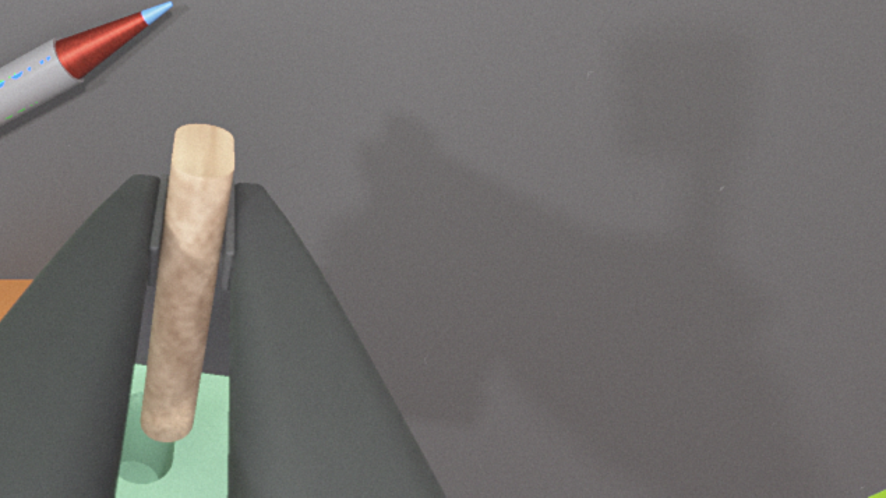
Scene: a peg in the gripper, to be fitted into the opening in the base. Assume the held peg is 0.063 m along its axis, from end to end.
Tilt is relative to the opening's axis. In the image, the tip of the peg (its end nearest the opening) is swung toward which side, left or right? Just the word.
right
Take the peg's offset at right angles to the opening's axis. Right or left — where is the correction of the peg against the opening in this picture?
Left
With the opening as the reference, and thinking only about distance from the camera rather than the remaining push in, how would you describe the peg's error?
Further from the camera than the target
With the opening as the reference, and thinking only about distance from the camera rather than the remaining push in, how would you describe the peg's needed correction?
Closer to the camera
